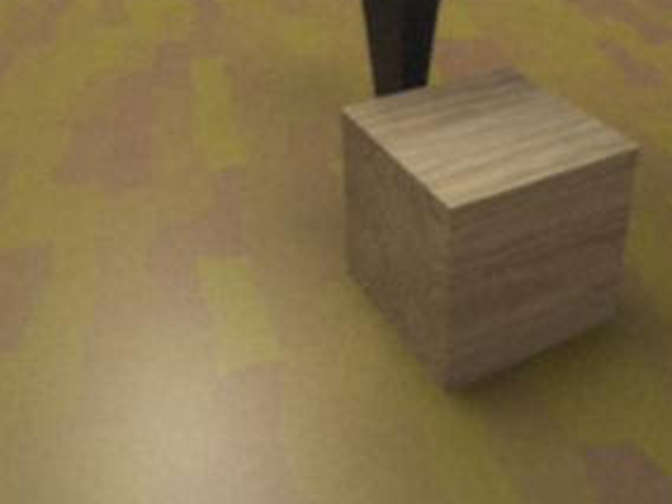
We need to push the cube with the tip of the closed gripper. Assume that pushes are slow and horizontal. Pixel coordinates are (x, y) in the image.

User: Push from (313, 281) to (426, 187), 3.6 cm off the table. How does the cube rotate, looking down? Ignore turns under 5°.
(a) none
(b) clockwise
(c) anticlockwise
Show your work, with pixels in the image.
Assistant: In the image, it goes mostly right.
The center of mass is at (480, 215). Projected to the push's height, it's at (480, 198).
The push's line passes above the center of mass.
Pushing right, above the center of mass, turns it clockwise.
Answer: b
